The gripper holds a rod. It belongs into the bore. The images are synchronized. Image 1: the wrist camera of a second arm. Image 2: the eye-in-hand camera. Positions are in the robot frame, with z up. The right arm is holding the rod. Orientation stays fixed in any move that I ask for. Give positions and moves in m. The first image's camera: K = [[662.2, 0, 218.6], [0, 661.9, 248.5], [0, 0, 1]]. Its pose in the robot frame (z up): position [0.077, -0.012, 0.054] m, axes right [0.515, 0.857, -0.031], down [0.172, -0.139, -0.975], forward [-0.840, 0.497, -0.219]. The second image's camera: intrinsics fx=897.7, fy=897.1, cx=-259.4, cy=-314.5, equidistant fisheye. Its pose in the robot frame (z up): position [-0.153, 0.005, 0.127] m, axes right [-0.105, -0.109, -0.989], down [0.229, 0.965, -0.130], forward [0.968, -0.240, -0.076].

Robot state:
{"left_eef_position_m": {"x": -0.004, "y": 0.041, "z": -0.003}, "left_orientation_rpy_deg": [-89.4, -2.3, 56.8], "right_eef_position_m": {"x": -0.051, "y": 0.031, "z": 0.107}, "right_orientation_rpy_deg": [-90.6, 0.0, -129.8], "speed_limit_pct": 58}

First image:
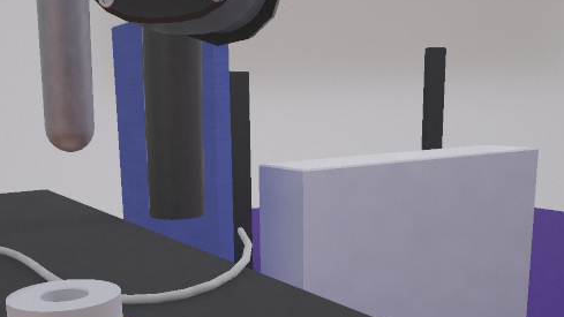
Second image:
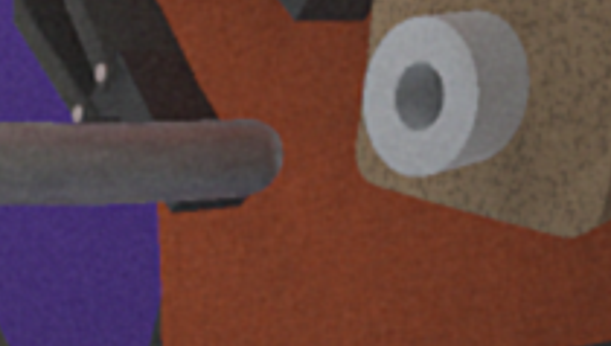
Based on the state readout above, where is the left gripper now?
{"x": -0.004, "y": 0.041, "z": -0.003}
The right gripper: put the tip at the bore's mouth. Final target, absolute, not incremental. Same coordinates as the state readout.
{"x": -0.049, "y": 0.026, "z": 0.077}
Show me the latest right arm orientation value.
[-90.6, 0.0, -129.8]
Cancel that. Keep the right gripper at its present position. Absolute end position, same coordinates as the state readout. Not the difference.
{"x": -0.051, "y": 0.031, "z": 0.107}
